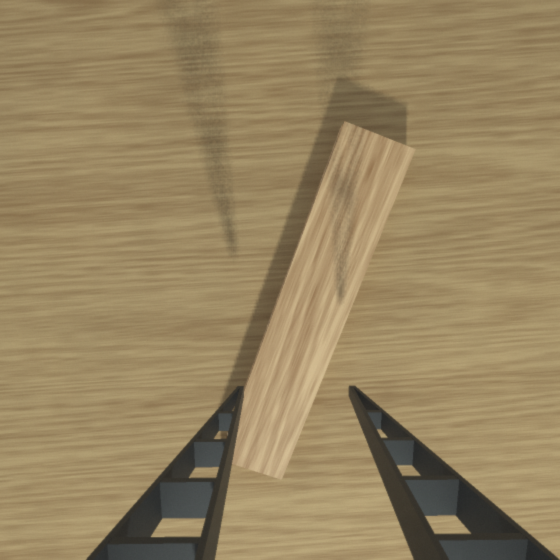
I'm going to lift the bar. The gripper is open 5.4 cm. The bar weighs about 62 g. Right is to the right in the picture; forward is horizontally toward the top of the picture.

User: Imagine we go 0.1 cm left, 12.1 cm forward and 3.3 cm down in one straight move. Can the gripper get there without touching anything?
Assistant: No.
